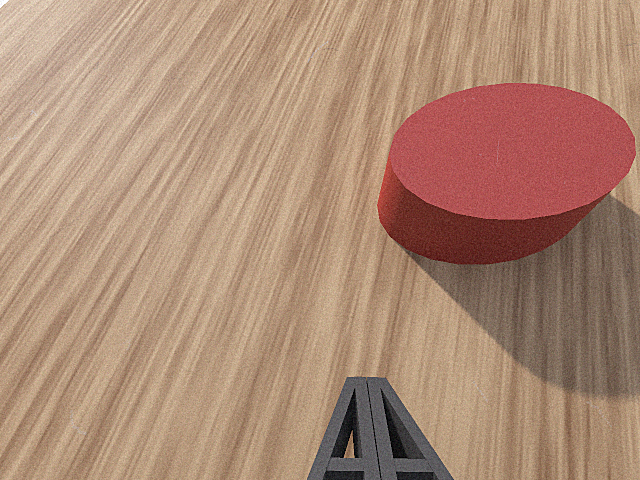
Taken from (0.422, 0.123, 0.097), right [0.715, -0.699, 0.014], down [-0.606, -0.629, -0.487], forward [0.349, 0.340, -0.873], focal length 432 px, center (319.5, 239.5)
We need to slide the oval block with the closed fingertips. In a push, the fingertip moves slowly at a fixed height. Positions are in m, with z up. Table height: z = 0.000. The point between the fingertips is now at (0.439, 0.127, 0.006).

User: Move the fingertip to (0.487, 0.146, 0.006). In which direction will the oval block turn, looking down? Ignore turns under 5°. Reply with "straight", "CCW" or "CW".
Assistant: CW
